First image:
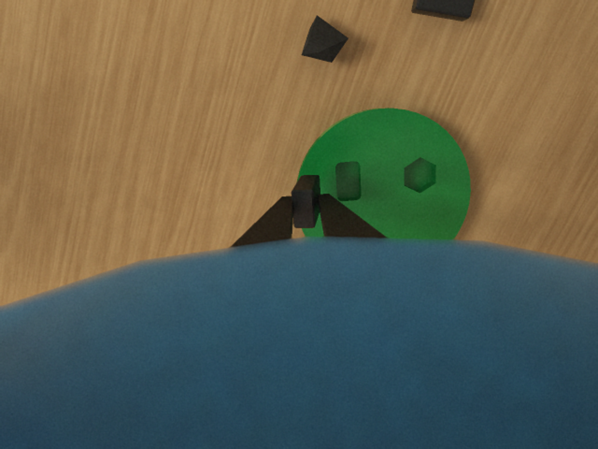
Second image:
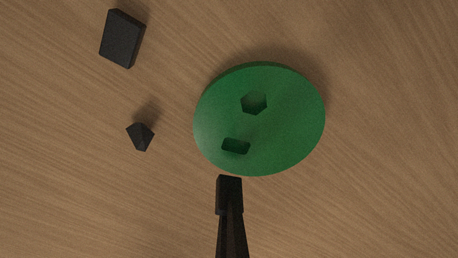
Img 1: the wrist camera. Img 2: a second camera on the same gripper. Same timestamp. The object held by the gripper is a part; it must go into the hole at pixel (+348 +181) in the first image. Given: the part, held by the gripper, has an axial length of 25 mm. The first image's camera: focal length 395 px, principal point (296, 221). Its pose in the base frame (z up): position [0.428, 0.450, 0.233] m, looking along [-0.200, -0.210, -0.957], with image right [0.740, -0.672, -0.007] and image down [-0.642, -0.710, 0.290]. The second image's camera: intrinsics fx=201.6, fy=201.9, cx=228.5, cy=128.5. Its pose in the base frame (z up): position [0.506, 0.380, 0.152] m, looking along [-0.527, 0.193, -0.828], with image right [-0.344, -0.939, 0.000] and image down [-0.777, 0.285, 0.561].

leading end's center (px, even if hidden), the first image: (310, 192)
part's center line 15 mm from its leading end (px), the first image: (306, 202)
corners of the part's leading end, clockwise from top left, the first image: (301, 176), (318, 175), (320, 207), (303, 207)
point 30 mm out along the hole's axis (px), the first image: (356, 195)
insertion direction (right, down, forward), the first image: [0.01, -0.29, 0.96]
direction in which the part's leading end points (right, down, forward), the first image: [0.16, -0.36, 0.92]
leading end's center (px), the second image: (228, 178)
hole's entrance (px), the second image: (235, 146)
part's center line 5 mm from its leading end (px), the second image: (228, 185)
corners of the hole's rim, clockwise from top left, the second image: (224, 136), (251, 143), (246, 155), (220, 149)
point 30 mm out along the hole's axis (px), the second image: (237, 179)
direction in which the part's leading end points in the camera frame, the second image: [-0.01, -0.70, 0.72]
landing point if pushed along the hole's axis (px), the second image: (228, 165)
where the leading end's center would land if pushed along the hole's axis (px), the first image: (310, 186)

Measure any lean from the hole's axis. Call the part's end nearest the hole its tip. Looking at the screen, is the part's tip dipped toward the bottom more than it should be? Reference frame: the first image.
No

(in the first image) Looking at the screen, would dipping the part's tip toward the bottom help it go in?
Yes

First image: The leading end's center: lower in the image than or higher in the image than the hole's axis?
lower

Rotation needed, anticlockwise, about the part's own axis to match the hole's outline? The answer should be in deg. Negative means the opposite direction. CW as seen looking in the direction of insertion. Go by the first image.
1
